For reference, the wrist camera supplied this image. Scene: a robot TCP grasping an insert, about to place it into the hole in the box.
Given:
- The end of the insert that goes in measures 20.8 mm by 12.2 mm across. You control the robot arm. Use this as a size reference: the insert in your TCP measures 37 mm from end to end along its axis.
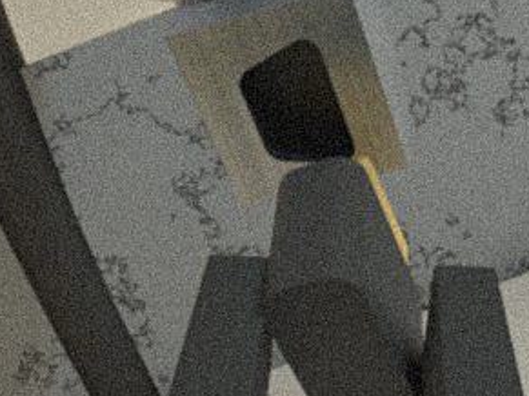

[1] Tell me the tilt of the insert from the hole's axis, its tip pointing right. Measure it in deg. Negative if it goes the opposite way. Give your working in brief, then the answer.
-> Tip at (354, 211)
30 mm back along its center line: (349, 339)
If it were straight, that would be at (343, 335)
The difference has a component of 7.2 px right
At about 7.16 px/mm, that's 7.2 / 7.16 = 1.0 mm
Its rear end leans asin(1.0 / 30) = 2° that way, so its tip points left
=> -2
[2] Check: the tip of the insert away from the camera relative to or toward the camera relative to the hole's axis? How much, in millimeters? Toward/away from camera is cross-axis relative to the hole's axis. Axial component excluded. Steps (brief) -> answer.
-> Tip at (354, 211), hole at (295, 110)
Gap along the axis ≈ 9.2 mm
Pushed straight in, it lands at (356, 181)
Its miss has a component of 61.5 px away from the camera
Scale that way ≈ 5.11 px/mm
Offset = 61.5 / 5.11 = 12.0 mm
=> away, 12.0 mm
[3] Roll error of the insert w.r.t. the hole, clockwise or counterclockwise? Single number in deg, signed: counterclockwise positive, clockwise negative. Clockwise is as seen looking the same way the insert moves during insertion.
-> 3
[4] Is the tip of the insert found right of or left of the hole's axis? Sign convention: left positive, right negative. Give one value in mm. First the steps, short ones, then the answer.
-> Tip at (354, 211), hole at (295, 110)
Gap along the axis ≈ 9.2 mm
Pushed straight in, it lands at (356, 181)
Its miss has a component of 71.2 px right
Scale that way ≈ 6.01 px/mm
Offset = 71.2 / 6.01 = 11.8 mm
=> -11.8
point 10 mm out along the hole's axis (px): (288, 141)
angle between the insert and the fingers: 2°
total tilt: 2°
